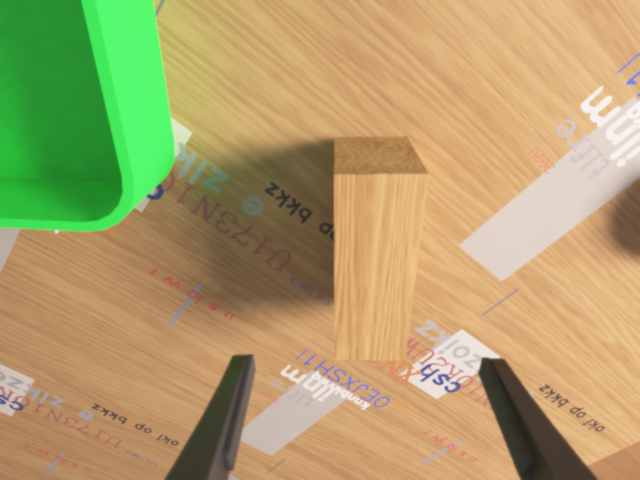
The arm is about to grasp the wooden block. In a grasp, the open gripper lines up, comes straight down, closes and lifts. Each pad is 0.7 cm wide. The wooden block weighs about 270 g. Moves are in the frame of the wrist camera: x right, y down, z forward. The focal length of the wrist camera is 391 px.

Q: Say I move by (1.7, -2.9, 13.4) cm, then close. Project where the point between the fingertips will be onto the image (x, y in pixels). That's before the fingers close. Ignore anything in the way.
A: (367, 255)

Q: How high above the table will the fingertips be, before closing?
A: 4.1 cm

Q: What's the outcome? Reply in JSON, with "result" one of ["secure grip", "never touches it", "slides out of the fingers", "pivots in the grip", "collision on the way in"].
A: {"result": "secure grip"}
